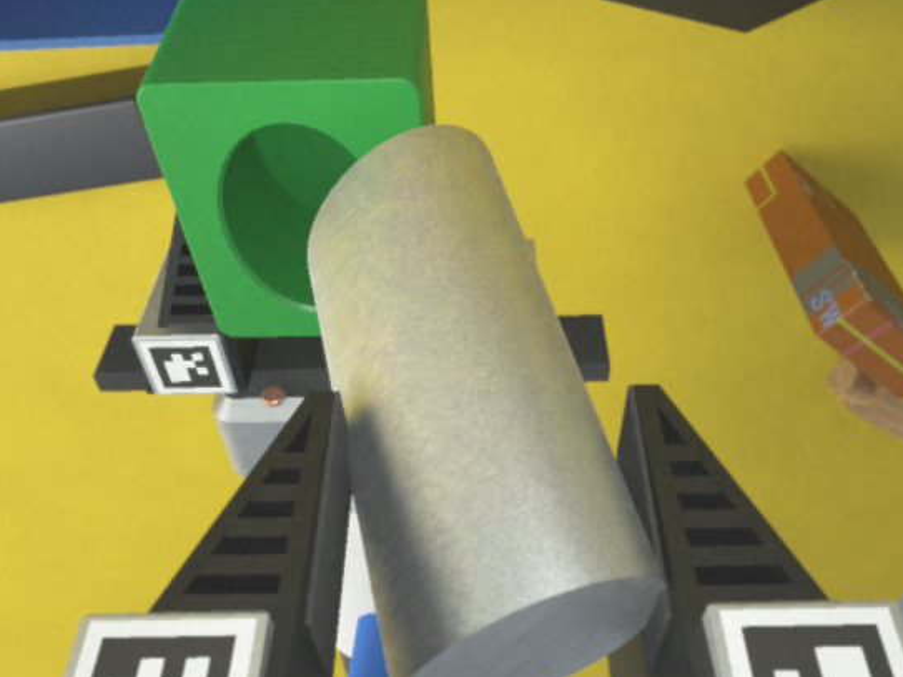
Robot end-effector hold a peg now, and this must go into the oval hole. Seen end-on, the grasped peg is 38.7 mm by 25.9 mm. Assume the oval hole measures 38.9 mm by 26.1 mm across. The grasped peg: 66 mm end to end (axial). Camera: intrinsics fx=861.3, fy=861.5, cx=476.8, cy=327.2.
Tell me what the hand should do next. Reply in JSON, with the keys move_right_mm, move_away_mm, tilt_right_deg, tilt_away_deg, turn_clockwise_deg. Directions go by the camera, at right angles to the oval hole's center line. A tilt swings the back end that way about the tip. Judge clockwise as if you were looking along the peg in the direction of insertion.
{"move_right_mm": -14.3, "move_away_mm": 9.4, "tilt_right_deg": -15, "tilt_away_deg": -2, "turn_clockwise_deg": -31}
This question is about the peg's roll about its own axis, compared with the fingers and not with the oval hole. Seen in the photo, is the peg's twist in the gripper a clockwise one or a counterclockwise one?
It's a clockwise twist.
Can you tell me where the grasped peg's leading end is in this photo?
(400, 224)
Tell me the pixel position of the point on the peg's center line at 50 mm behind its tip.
(486, 520)
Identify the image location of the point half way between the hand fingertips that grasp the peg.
(484, 424)
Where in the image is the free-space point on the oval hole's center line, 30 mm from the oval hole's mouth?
(279, 370)
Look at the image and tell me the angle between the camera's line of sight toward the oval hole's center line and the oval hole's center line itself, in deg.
42.2 degrees
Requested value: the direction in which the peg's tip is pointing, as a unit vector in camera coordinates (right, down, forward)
[-0.26, -0.77, 0.58]
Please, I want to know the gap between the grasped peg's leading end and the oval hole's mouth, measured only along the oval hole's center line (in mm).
6.6 mm
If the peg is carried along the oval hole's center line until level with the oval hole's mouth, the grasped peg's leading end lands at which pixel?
(402, 196)
